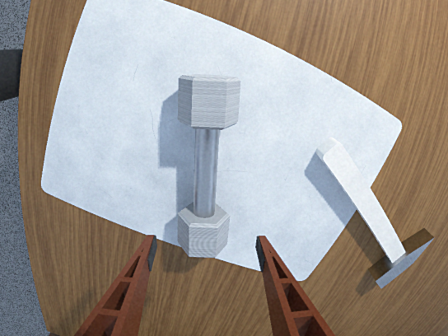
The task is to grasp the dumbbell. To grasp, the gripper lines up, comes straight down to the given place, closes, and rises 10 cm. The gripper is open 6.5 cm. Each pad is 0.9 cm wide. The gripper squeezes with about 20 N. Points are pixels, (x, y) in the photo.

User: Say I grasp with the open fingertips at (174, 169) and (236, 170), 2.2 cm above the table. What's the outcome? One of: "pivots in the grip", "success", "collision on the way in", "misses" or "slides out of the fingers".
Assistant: success
